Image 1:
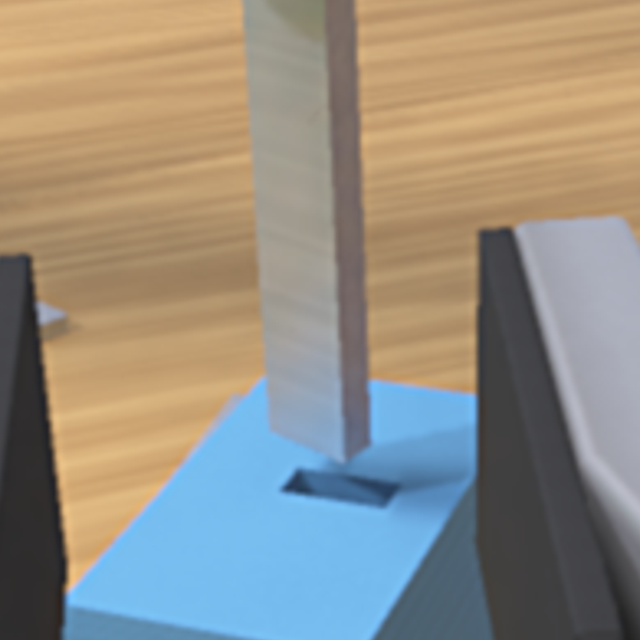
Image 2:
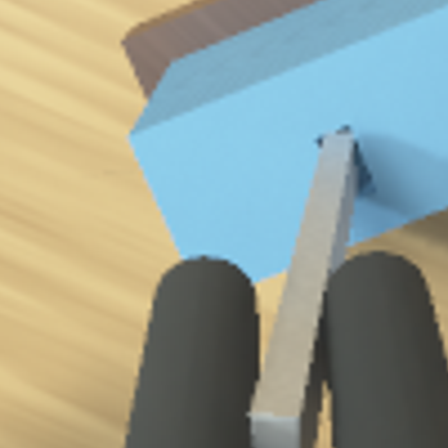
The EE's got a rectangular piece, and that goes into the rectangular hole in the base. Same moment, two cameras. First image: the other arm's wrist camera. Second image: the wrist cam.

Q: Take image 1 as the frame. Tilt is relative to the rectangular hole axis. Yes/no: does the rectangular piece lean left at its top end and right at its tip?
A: yes
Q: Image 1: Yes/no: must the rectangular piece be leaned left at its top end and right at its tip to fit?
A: no
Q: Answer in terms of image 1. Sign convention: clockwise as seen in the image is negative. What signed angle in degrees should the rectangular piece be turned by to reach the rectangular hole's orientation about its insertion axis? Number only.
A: 21
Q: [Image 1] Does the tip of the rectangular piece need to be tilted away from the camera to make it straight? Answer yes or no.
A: no
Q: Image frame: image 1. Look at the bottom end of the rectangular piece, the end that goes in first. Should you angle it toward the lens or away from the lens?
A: toward
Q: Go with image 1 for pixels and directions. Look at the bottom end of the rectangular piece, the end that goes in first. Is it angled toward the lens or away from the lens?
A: away
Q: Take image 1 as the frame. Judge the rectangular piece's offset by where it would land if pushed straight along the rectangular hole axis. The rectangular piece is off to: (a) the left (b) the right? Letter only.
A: a
